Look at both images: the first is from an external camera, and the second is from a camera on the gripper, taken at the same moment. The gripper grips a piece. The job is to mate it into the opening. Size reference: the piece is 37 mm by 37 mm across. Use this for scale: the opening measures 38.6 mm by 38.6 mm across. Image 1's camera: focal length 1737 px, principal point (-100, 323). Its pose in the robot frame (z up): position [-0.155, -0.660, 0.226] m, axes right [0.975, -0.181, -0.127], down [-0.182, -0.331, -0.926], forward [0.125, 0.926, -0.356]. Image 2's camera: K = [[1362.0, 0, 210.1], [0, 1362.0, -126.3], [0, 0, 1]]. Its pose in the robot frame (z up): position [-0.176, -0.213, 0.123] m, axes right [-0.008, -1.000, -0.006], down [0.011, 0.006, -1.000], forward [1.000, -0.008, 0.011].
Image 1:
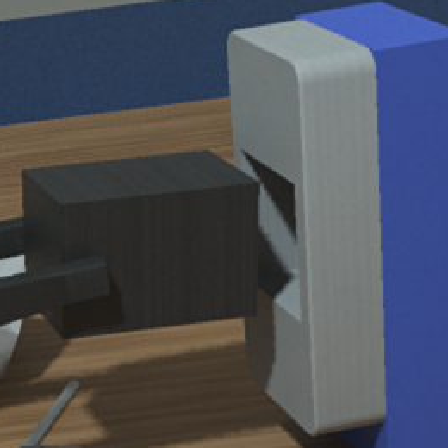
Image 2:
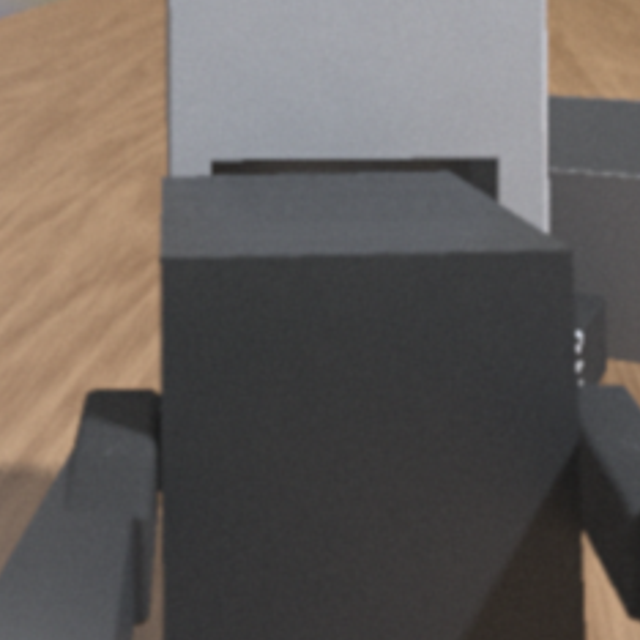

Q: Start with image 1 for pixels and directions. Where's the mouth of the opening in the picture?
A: (269, 233)

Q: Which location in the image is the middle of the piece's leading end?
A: (232, 230)

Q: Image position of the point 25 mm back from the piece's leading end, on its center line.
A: (145, 240)

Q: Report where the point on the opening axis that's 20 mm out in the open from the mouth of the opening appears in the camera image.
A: (199, 246)

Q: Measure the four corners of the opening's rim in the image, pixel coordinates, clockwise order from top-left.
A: (240, 148), (294, 184), (301, 322), (247, 278)

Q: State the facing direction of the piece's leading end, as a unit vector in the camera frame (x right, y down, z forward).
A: [0.98, -0.12, 0.17]

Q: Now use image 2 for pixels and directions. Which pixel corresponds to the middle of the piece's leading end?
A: (308, 321)

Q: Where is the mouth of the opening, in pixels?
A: (356, 303)

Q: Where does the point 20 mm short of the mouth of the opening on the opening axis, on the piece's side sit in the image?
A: (375, 354)

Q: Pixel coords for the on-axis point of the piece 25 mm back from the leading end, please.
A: (332, 376)

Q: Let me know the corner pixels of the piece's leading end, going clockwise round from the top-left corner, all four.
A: (161, 176), (448, 171), (456, 467), (164, 474)

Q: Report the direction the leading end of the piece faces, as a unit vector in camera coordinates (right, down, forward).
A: [-0.03, 0.09, 1.00]

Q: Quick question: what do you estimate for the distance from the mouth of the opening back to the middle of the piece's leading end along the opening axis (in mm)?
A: 8.1

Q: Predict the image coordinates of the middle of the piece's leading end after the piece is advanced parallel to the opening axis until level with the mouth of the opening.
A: (303, 302)

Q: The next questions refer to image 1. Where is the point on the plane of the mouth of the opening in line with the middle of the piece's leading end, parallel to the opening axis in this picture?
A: (260, 225)

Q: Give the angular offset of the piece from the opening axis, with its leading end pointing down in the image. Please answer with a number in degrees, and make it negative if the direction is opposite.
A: 4

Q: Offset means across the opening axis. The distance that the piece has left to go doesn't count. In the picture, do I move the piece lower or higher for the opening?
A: Move it lower in the picture.

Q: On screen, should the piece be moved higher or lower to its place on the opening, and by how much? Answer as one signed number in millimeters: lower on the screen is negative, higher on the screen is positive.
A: -2.6 mm

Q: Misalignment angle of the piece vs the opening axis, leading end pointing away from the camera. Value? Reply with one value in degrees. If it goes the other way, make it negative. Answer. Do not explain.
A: 3

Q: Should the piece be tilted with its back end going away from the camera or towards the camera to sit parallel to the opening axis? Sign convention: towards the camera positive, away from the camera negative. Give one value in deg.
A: -3

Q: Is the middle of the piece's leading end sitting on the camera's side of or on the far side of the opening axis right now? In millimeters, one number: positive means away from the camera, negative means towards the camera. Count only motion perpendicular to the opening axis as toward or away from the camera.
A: 6.5

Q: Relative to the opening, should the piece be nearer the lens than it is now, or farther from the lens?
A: Nearer

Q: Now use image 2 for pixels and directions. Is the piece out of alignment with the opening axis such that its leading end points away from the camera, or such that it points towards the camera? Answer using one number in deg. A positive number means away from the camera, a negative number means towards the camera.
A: 4

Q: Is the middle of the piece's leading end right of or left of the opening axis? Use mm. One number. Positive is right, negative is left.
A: -6.7

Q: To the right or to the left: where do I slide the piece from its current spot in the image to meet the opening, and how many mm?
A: To the right, 6.7 mm
